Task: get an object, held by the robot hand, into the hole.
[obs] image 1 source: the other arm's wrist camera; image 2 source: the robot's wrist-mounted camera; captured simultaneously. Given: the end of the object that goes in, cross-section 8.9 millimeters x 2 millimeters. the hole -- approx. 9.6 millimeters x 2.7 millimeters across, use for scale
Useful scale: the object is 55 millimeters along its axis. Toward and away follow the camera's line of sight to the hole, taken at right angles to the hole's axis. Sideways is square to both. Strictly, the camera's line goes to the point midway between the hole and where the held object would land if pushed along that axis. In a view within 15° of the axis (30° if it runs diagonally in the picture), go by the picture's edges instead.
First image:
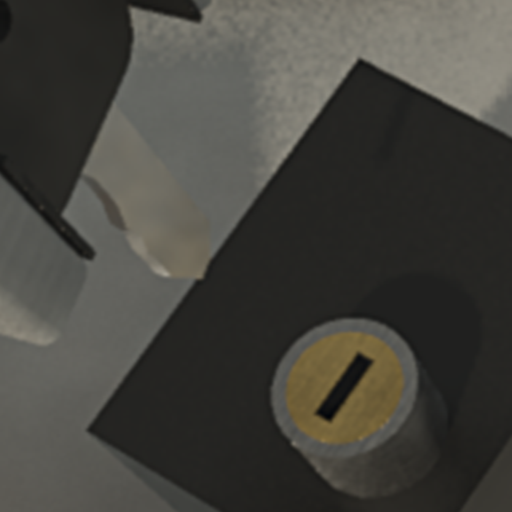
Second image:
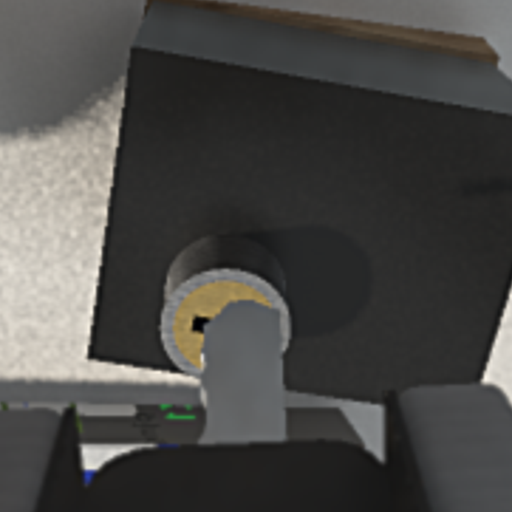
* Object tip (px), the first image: [197, 266]
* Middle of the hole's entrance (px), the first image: [344, 387]
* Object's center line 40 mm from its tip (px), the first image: [35, 77]
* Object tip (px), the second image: [241, 307]
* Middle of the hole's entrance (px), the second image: [225, 328]
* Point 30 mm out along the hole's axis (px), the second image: [224, 450]
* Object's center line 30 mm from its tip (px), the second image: [238, 460]
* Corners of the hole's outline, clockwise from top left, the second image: [193, 315], [260, 325], [256, 342], [190, 331]
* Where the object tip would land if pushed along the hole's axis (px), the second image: [240, 244]
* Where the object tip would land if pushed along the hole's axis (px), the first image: [261, 342]

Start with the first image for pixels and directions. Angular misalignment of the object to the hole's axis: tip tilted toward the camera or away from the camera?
Away

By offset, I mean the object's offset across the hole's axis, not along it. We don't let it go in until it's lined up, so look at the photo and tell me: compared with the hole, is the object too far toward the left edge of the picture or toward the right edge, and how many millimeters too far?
Toward the left edge, 4 mm

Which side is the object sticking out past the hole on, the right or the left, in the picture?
left

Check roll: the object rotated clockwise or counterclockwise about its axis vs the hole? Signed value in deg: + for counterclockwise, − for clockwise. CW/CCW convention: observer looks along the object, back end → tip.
13.7

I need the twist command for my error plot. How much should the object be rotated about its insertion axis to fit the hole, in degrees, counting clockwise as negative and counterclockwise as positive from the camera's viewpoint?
-13.7°

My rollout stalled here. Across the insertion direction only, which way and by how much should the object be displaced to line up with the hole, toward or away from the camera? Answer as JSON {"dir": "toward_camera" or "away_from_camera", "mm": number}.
{"dir": "toward_camera", "mm": 12}
